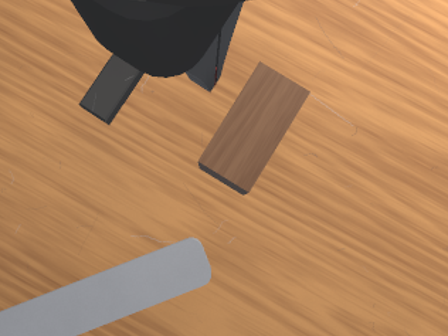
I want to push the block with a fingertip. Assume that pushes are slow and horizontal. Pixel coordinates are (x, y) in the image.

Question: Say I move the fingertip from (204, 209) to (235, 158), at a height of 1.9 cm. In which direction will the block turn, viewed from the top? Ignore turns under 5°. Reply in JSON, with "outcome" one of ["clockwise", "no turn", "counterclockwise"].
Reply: {"outcome": "no turn"}
